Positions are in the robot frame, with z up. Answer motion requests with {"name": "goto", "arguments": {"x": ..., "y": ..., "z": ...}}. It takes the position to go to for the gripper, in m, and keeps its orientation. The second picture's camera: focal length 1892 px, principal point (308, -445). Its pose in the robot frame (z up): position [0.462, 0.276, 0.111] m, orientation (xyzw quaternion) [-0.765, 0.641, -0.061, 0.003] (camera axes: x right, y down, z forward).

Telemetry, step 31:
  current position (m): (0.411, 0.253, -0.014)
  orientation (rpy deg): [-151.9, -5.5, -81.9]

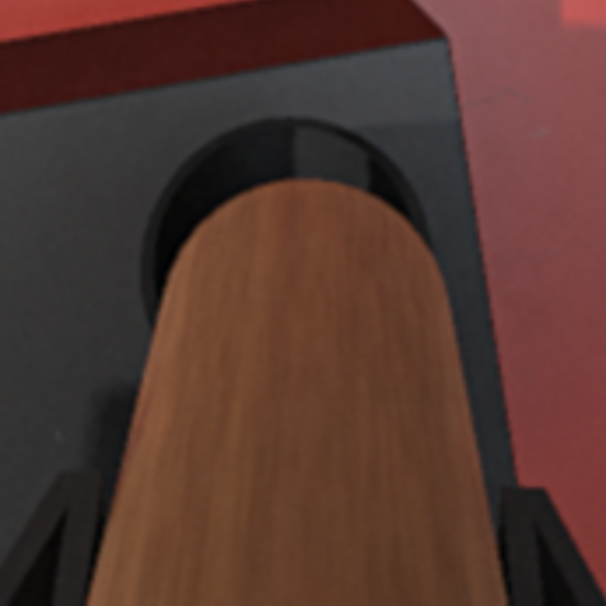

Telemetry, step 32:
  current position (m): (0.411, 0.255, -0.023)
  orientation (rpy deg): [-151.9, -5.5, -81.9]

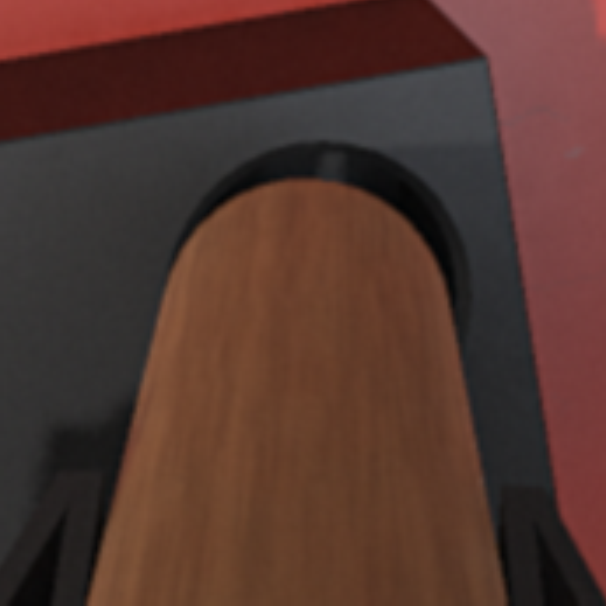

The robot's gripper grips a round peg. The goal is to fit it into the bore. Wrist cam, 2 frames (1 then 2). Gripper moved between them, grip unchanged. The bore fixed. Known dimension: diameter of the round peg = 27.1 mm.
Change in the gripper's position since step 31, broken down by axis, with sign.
(0.000, 0.002, -0.009)
